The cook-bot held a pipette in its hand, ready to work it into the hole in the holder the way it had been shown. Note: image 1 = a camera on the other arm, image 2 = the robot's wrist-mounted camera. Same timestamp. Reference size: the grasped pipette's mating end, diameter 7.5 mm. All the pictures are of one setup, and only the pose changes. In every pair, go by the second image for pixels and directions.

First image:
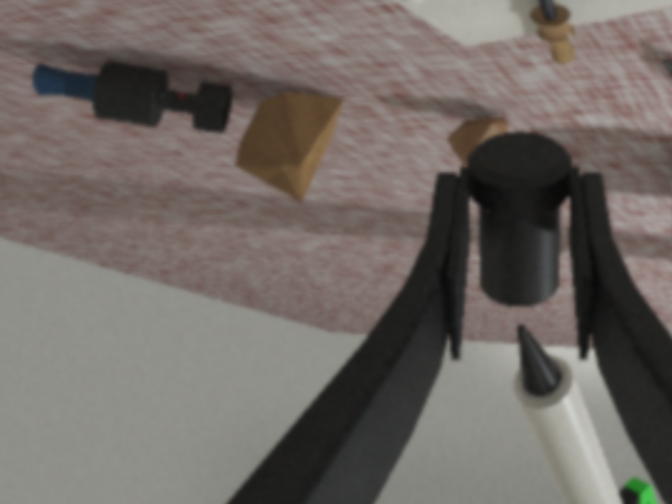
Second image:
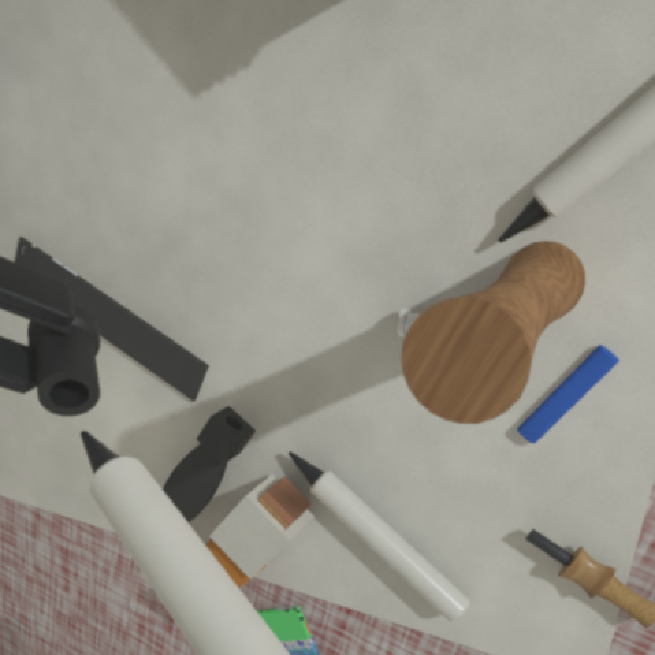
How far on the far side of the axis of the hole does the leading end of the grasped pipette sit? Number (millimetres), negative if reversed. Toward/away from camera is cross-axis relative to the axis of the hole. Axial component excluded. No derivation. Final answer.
0.9
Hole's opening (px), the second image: (69, 394)
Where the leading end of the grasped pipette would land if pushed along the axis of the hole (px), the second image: (79, 396)
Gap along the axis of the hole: 11.5 mm

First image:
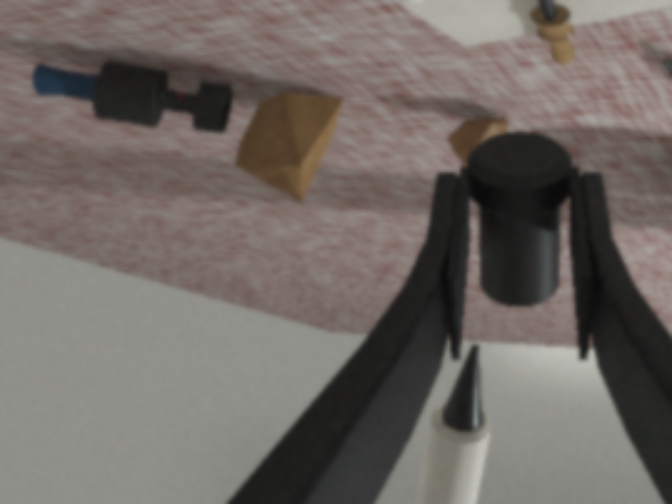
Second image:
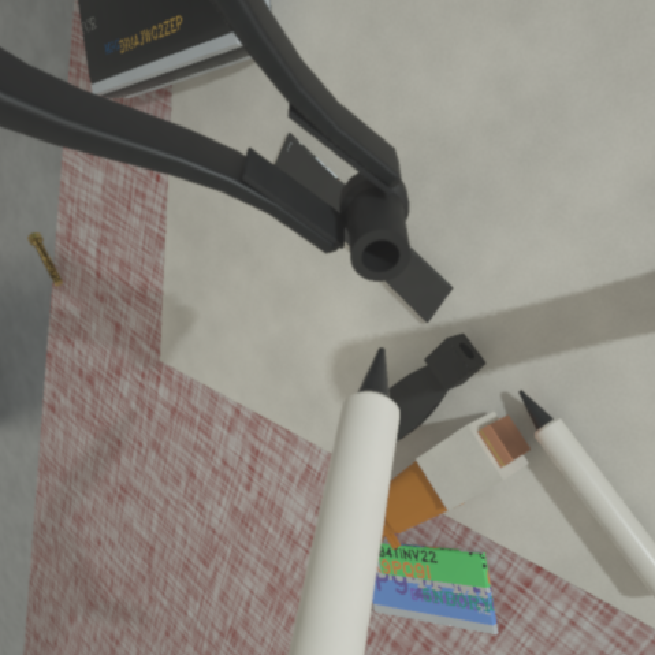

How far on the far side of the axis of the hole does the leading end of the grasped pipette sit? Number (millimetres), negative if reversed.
9.4
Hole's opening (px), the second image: (380, 256)
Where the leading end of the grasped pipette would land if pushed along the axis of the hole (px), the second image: (375, 293)
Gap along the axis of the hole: 18.7 mm

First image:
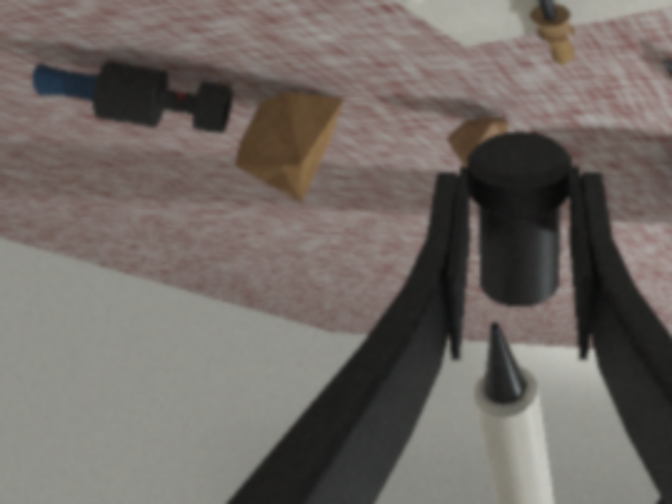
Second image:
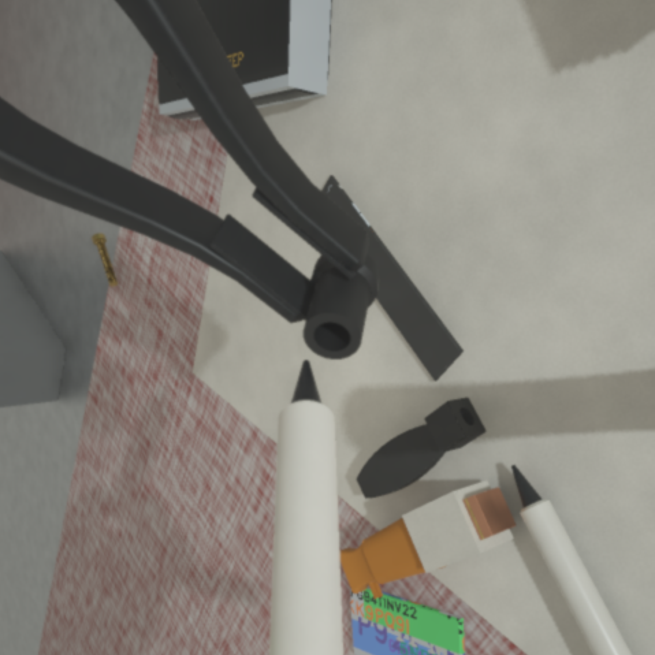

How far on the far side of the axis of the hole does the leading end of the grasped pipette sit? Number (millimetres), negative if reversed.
2.4
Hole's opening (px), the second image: (332, 337)
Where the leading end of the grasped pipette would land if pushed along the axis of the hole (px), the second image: (311, 340)
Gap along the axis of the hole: 7.1 mm
